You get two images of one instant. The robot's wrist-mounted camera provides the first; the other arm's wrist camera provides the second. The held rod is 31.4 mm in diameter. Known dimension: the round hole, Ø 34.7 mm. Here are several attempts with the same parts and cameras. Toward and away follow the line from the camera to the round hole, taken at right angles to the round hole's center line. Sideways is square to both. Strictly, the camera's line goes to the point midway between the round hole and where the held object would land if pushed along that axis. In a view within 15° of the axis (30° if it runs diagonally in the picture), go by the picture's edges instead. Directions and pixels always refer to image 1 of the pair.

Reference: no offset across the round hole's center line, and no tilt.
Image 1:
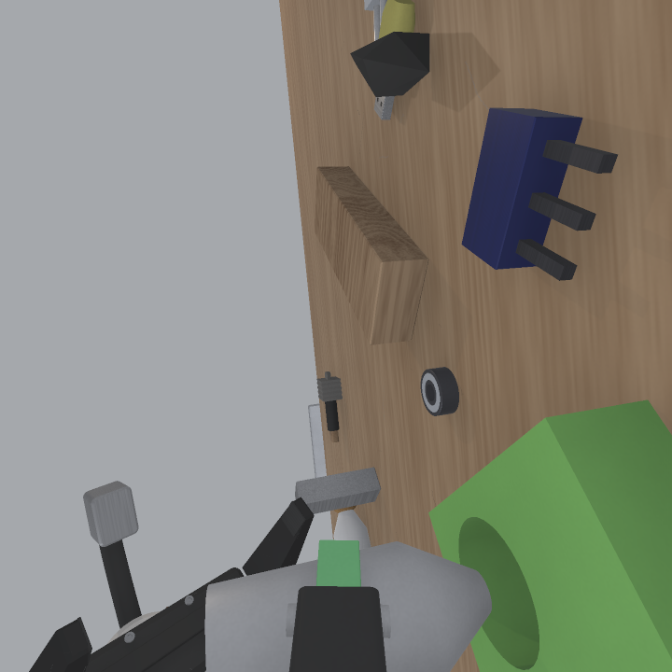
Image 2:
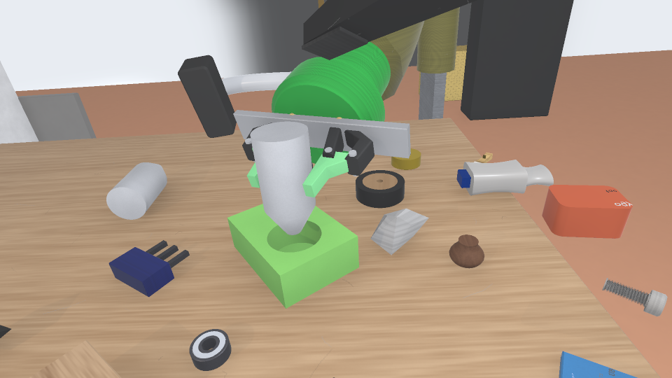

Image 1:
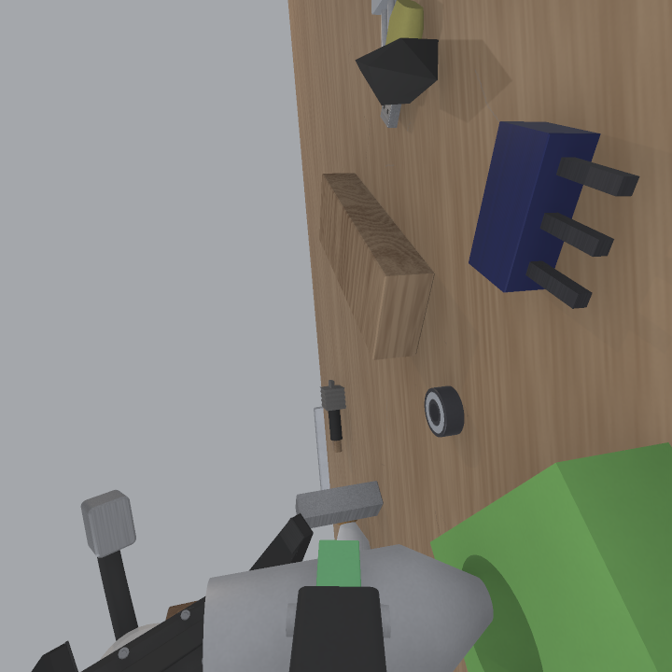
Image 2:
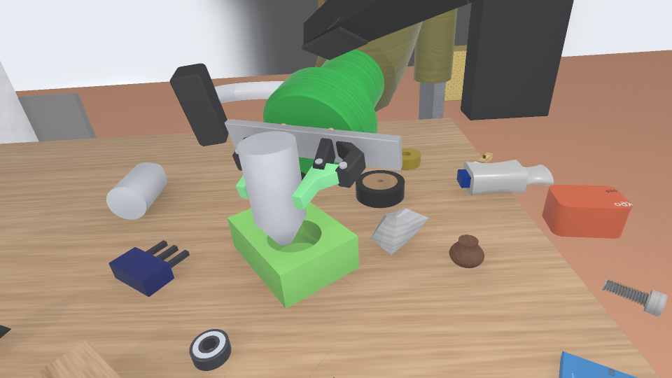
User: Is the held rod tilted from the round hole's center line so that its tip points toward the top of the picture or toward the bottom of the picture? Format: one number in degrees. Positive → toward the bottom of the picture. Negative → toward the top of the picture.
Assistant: 1.5
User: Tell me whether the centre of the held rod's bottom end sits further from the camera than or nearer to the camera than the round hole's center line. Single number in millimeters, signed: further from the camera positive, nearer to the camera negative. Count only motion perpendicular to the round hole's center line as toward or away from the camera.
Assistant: 0.7
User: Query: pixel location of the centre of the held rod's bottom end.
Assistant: (482, 599)
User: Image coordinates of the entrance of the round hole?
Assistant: (496, 633)

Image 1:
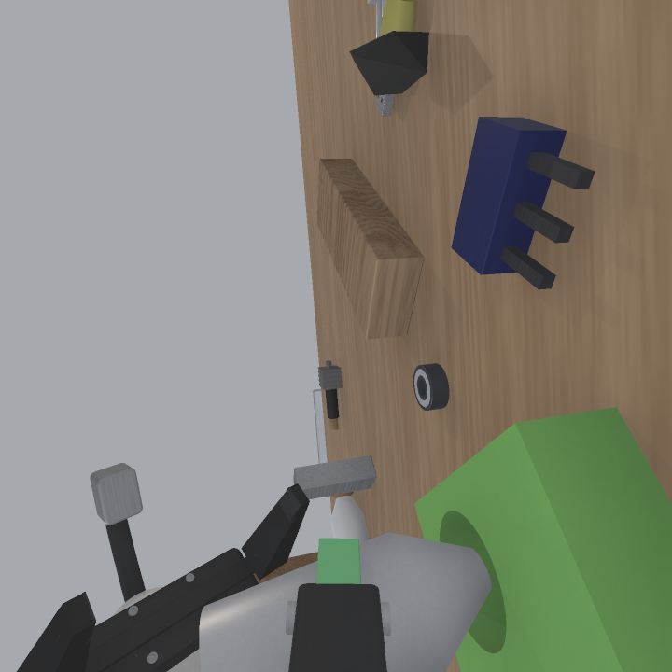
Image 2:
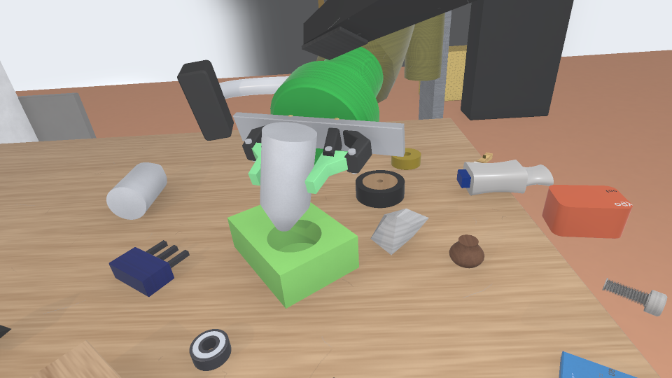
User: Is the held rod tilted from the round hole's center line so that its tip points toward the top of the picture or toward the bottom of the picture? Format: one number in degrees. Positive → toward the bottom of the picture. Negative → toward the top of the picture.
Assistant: -8.8
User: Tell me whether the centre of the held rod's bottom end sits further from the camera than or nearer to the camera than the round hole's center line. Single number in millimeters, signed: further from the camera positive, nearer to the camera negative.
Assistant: -11.2
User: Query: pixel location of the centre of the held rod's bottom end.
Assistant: (479, 568)
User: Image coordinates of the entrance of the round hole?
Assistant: (468, 577)
